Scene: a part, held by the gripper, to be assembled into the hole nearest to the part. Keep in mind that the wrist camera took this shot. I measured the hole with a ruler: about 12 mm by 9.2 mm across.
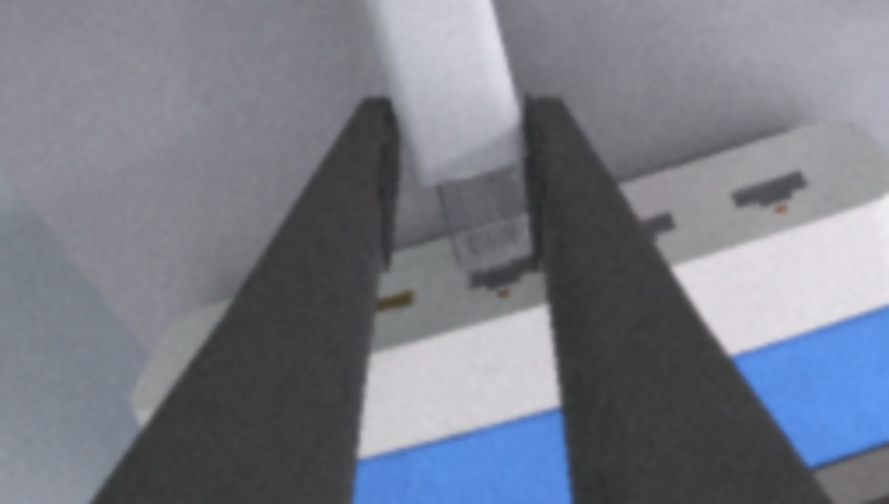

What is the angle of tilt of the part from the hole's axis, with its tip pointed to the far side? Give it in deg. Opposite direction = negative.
-6

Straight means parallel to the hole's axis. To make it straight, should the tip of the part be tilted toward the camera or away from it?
The tip should be tilted 6° away from the camera.

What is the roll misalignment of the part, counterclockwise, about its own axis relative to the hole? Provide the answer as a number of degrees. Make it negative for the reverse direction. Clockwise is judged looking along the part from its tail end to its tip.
3

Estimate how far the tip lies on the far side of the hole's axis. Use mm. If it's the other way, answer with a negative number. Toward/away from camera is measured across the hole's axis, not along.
-1.4

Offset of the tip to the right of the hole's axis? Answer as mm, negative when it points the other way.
-0.5

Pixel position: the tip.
[495, 258]

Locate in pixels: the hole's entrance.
[503, 271]

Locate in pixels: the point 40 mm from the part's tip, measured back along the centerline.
[431, 9]

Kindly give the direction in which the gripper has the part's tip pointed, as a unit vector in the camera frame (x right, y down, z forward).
[0.25, 0.95, 0.17]

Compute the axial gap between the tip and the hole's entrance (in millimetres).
3.2 mm

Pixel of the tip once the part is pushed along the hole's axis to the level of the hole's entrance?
[501, 275]

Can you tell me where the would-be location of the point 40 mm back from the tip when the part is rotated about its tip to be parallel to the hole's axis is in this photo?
[410, 20]
